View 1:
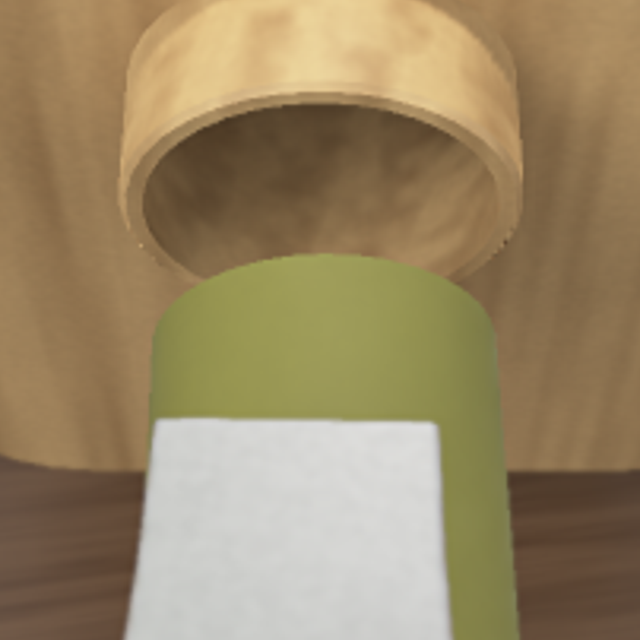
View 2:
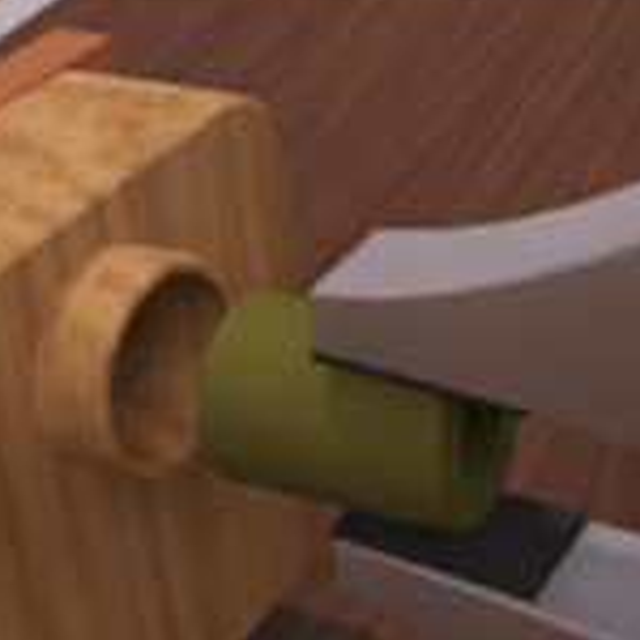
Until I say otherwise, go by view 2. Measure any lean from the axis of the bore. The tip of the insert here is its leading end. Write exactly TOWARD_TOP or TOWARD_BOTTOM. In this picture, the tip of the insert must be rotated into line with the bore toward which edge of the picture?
TOWARD_TOP
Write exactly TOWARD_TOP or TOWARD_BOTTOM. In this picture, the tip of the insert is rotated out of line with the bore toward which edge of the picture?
TOWARD_BOTTOM
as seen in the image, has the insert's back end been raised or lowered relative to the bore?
it's been raised.
